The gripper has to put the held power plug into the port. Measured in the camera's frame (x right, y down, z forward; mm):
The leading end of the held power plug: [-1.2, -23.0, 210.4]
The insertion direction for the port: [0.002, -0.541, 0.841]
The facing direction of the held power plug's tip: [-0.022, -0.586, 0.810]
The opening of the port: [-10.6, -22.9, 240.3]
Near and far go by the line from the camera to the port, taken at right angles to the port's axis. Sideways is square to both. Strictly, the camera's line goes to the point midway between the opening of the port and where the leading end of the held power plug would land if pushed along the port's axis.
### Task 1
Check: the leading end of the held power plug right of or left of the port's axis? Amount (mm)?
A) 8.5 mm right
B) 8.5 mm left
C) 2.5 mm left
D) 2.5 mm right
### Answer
A
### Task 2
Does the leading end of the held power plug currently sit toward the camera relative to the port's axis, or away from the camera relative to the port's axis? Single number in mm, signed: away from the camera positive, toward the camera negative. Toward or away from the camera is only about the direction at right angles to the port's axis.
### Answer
-16.7
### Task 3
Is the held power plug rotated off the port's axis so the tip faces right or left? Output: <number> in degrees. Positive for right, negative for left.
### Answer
-2
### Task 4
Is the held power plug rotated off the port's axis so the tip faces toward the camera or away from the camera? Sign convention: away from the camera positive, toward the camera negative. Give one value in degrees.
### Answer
-3
